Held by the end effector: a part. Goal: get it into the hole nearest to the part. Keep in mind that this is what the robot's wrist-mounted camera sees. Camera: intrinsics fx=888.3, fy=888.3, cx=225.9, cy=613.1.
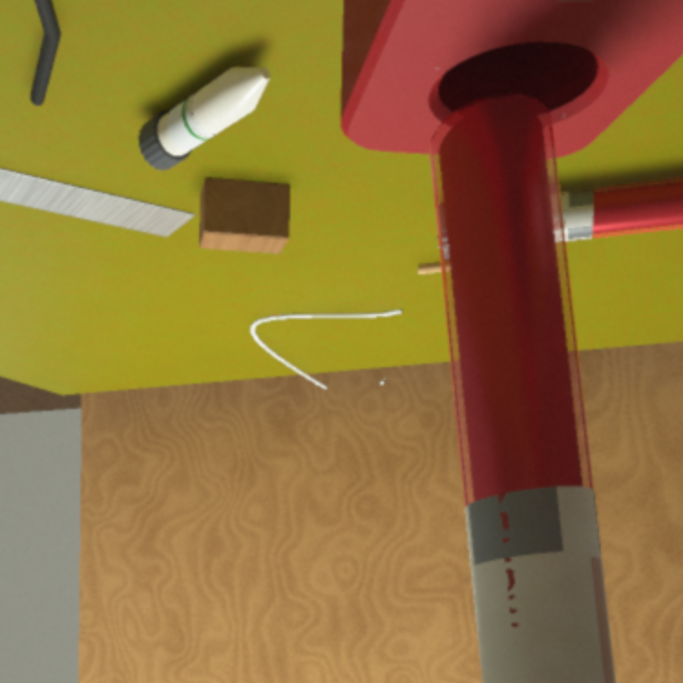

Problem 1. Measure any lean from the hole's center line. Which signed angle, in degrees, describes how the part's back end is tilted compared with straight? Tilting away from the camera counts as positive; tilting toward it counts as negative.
-6°

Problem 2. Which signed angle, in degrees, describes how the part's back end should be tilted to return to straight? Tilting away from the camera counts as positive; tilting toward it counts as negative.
+6°

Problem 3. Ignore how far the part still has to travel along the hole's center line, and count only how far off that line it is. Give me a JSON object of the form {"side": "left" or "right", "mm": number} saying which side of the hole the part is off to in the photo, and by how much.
{"side": "left", "mm": 3.4}

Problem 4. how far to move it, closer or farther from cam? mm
closer, 3.7 mm

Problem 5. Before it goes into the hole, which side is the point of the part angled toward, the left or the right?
It's angled toward the left.

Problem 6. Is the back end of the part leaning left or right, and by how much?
Right, 7°
